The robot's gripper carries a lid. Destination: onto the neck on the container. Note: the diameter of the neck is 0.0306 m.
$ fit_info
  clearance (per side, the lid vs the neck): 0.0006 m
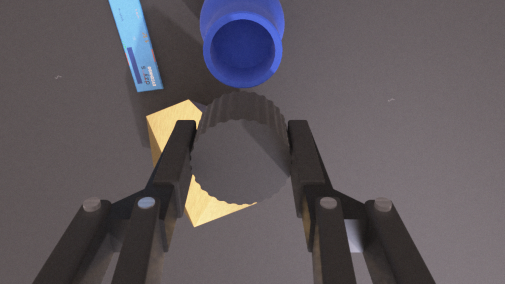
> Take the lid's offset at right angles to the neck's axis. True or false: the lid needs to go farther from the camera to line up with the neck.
False
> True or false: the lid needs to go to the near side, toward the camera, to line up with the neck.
True
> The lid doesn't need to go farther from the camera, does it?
No, it doesn't.
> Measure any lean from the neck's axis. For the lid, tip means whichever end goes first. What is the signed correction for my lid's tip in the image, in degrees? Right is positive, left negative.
-1.5°
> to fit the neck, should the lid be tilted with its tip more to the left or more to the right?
left
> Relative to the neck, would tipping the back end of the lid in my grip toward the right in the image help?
Yes
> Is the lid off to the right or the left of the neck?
It's off to the left.
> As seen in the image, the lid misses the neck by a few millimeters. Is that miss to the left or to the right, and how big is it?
To the left, 1 mm
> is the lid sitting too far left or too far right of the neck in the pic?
too far left
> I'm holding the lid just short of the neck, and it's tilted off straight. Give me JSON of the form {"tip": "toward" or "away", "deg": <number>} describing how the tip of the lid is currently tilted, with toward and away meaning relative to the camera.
{"tip": "away", "deg": 2.4}
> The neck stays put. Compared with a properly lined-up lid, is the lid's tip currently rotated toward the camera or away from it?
The tip is rotated 2.4° away from the camera.
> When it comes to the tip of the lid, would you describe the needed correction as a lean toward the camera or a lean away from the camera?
Toward
